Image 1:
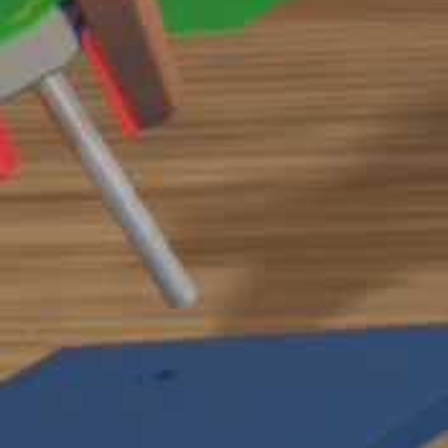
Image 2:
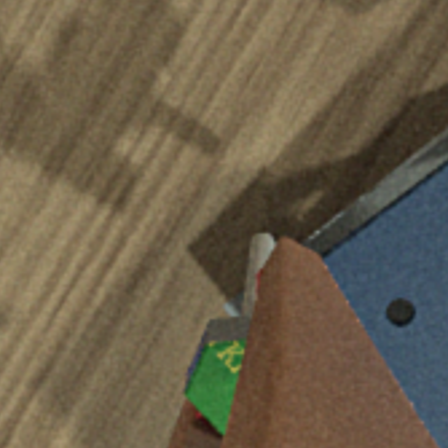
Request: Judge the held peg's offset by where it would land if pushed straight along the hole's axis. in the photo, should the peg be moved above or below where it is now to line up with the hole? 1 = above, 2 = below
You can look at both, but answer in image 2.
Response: 2
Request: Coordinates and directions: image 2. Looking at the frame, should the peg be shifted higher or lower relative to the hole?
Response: Lower
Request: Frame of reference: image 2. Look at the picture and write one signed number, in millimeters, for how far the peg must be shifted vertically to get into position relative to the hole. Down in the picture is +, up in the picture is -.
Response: +12.2 mm
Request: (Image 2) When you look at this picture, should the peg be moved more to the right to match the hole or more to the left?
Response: right
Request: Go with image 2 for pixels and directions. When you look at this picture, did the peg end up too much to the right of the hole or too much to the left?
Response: left
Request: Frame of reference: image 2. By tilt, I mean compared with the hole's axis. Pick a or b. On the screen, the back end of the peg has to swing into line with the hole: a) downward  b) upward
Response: b
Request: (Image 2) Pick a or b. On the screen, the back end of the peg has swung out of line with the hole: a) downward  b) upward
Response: a
